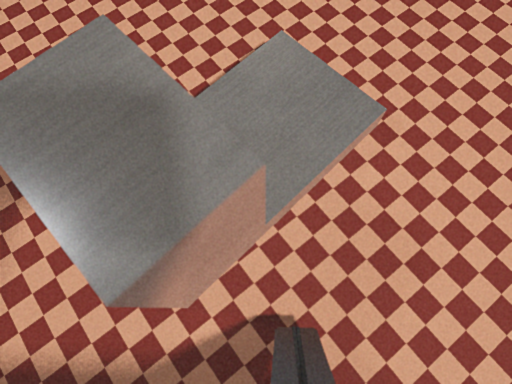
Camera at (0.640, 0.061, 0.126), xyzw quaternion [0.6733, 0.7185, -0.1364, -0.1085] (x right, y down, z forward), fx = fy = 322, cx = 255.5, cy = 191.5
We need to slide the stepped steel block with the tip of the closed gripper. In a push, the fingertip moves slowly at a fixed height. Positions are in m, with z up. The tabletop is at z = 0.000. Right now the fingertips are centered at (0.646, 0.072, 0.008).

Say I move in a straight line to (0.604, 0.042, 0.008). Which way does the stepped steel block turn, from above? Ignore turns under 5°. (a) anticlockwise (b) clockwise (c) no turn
c
